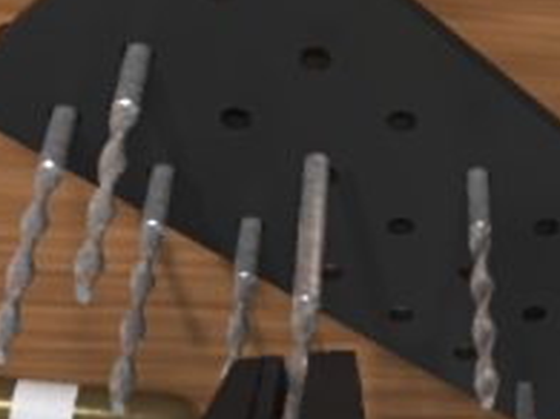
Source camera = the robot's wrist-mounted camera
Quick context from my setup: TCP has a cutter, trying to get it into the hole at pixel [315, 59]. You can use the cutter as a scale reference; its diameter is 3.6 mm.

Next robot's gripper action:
Shift the cutter 1.4 mm left and 7.1 mm to the near side. Then push it straight in.
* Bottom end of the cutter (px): x=317, y=160
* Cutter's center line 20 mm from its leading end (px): x=309, y=263
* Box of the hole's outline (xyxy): [299, 47, 331, 70]
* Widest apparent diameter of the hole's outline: 32 px
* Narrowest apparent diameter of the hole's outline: 24 px
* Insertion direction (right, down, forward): [-0.09, -0.74, 0.66]
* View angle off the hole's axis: 41 degrees
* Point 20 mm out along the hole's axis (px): x=307, y=152
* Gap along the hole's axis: 14.6 mm
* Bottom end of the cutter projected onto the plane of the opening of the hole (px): x=322, y=93
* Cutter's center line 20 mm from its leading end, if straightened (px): x=309, y=263
